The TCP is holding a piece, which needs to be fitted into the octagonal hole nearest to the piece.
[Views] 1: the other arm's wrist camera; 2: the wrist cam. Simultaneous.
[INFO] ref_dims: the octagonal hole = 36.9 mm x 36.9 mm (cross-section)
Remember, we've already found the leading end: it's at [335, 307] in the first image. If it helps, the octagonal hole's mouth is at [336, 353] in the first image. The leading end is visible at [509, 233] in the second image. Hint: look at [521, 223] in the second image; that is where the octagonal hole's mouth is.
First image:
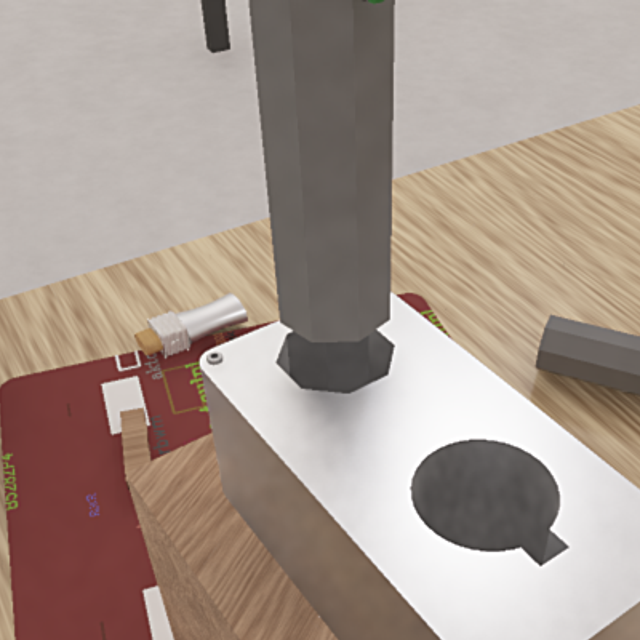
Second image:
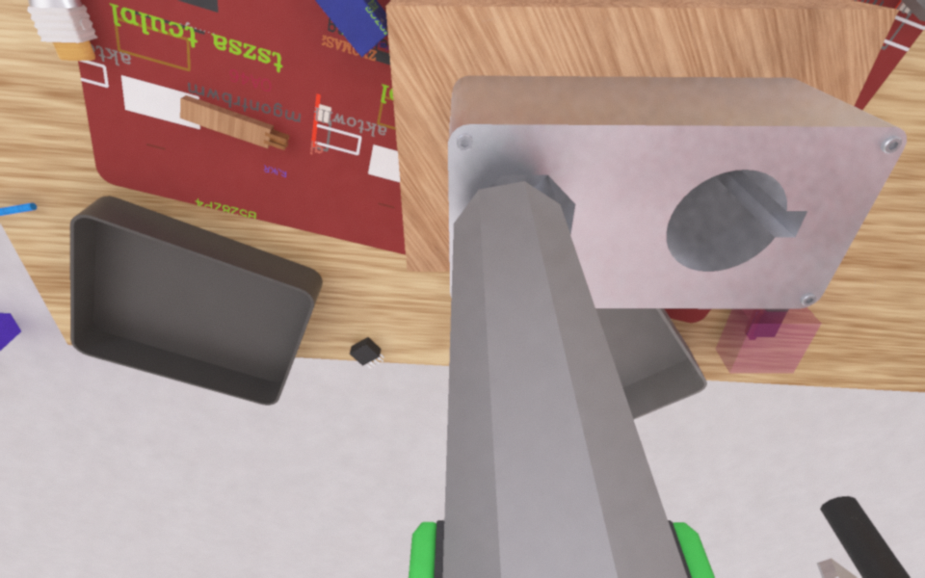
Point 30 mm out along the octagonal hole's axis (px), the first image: [333, 277]
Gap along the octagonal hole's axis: 14 mm
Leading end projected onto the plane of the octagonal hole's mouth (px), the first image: [336, 340]
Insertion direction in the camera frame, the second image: [0.00, -0.60, 0.80]
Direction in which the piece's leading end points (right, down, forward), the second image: [0.00, -0.60, 0.80]
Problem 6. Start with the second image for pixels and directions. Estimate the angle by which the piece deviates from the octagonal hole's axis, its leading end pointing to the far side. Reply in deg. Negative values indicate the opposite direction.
-0.3
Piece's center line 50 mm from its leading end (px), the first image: [329, 165]
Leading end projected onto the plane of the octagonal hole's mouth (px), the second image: [506, 213]
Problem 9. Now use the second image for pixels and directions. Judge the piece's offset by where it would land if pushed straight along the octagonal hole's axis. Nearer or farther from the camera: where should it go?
farther
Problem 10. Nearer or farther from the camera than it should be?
nearer
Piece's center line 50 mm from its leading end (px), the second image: [524, 334]
